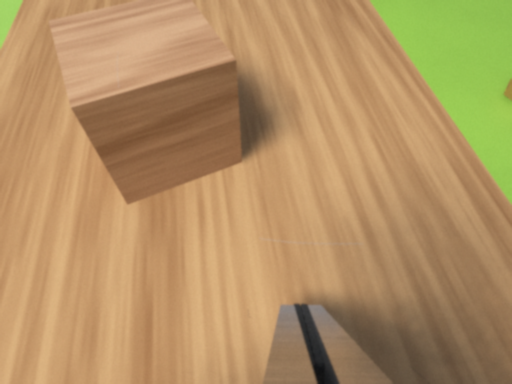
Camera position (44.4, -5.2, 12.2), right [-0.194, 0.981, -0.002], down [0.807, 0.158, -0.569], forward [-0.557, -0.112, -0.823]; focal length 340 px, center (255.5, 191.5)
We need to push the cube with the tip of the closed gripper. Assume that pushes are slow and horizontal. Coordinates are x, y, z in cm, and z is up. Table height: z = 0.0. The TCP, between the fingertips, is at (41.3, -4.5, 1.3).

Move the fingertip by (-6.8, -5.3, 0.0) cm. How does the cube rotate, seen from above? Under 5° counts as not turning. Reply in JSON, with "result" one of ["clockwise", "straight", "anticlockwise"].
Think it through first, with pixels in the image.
The push goes from (299, 315) to (198, 136).
In the image, it goes mostly up.
The center of mass is at (155, 98). Projected to the push's height, it's at (162, 122).
The push's line passes right of the center of mass.
Pushing up, right of the center of mass, turns it counterclockwise.
Answer: {"result": "anticlockwise"}

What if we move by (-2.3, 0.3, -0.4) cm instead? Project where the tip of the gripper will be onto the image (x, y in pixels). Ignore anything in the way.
(313, 254)
